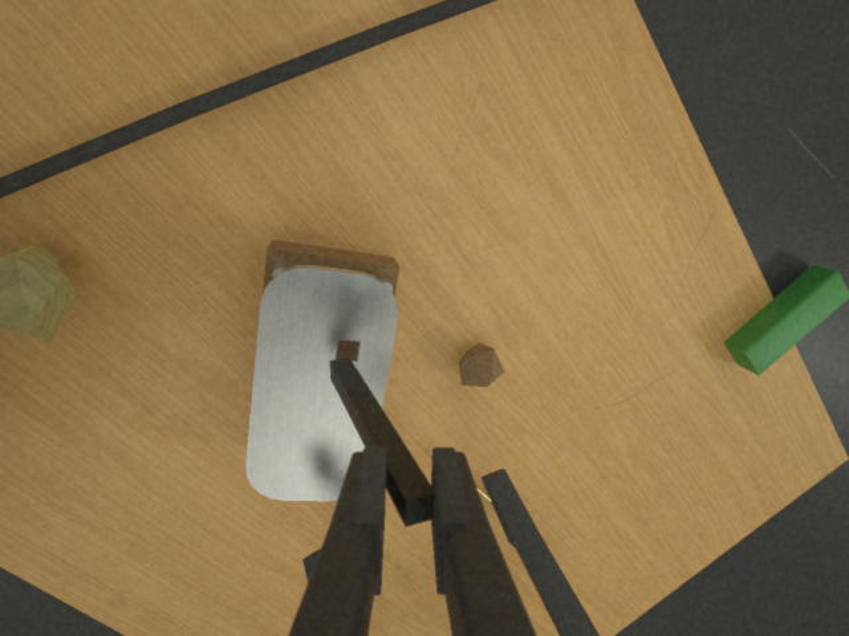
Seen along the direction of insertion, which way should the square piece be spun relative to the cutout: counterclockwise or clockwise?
It should be spun clockwise.

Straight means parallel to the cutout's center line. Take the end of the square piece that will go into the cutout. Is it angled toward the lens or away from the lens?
Toward the lens

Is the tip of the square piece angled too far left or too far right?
Too far left

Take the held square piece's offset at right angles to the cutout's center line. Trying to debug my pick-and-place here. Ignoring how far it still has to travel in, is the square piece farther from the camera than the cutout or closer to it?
Farther

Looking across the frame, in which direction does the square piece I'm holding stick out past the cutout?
To the left.
